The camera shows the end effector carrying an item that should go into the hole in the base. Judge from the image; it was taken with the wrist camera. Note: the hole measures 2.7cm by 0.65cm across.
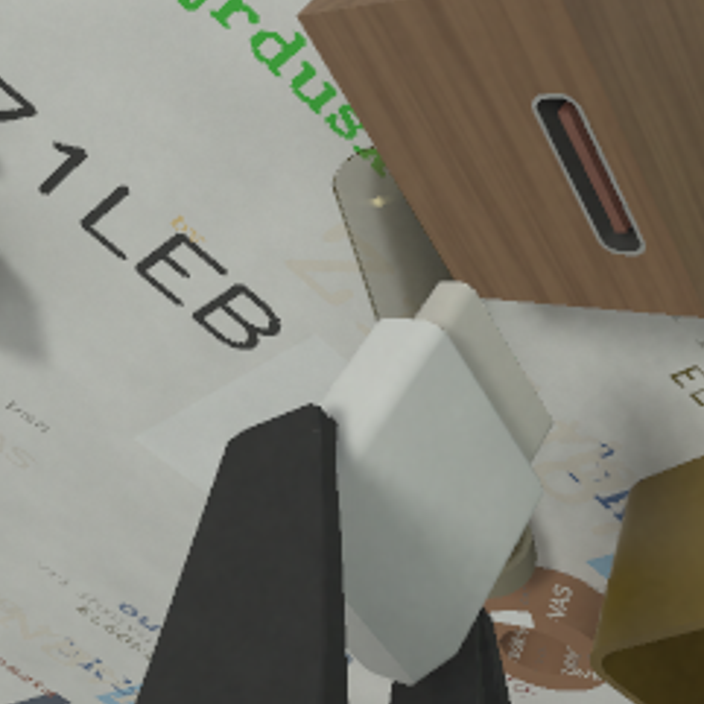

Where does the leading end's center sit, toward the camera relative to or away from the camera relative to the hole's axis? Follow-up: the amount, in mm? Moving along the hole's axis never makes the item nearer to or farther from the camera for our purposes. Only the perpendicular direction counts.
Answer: away, 3.7 mm

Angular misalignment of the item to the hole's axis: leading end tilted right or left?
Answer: left

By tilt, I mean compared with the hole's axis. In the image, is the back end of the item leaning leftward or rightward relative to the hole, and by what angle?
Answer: Rightward, 2°

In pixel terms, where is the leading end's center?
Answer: (497, 356)

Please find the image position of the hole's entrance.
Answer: (590, 178)

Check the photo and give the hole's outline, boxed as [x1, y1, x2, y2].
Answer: [538, 98, 638, 251]

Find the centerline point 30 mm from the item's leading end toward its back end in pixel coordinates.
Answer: (376, 550)

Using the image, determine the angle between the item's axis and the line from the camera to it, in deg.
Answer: 59°

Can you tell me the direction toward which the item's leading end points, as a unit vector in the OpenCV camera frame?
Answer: [0.48, -0.69, 0.54]

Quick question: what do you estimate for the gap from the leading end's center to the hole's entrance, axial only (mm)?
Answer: 28.8 mm

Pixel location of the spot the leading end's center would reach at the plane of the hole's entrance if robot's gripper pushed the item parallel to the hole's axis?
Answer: (601, 205)
